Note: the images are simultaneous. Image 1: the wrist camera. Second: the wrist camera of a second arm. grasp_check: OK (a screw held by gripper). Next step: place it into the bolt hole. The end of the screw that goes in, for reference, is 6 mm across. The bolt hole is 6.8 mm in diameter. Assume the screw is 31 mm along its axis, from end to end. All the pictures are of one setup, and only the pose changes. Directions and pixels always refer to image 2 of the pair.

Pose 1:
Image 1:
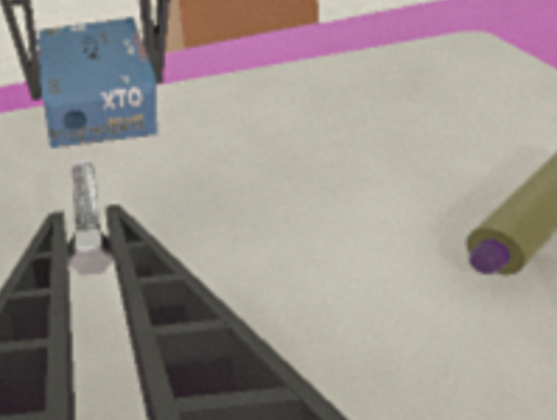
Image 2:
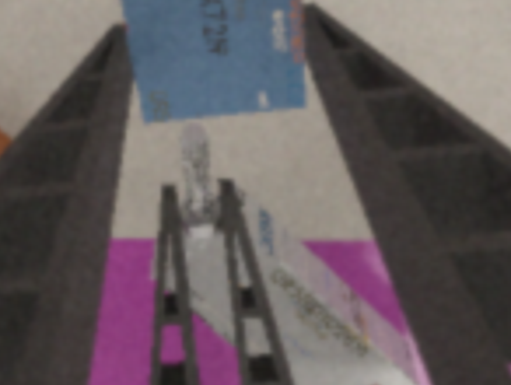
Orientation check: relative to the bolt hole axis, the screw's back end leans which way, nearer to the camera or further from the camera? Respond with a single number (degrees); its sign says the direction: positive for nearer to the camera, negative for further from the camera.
-1
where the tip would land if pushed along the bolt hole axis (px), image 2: (186, 81)

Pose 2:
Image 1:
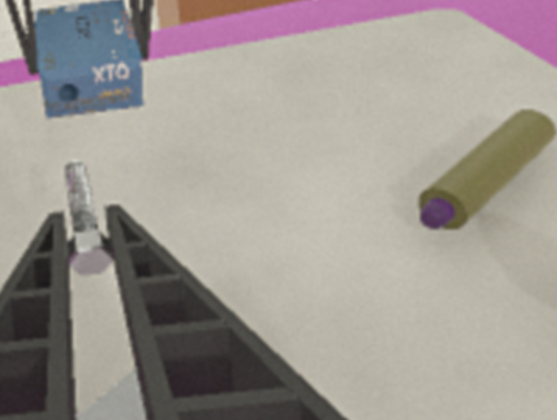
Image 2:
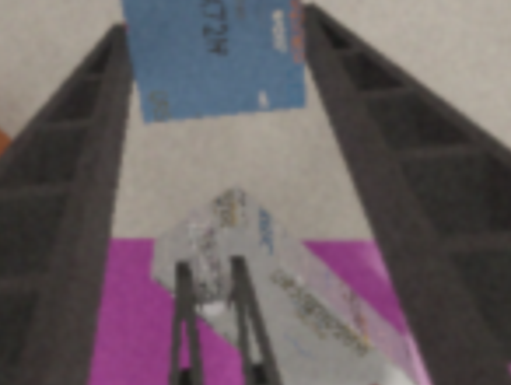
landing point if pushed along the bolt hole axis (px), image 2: (181, 103)

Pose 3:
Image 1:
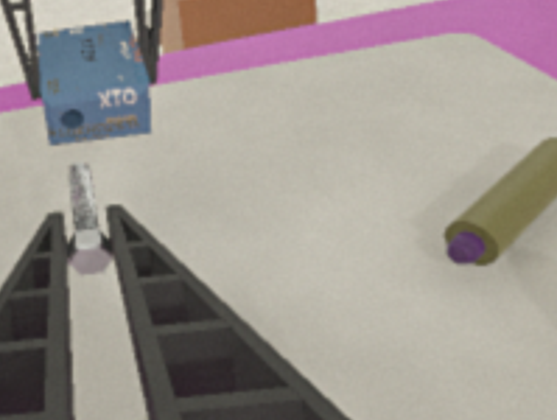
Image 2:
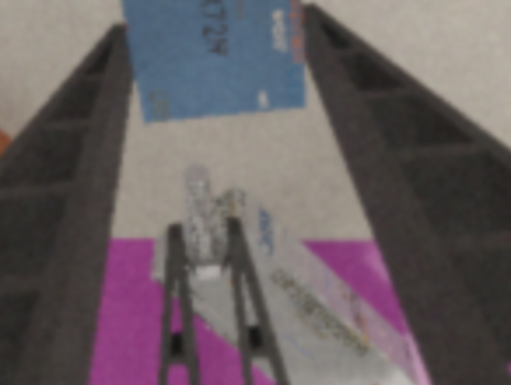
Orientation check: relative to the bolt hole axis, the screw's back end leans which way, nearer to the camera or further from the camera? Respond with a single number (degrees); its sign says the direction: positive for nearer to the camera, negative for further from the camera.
0
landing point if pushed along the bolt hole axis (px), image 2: (184, 98)
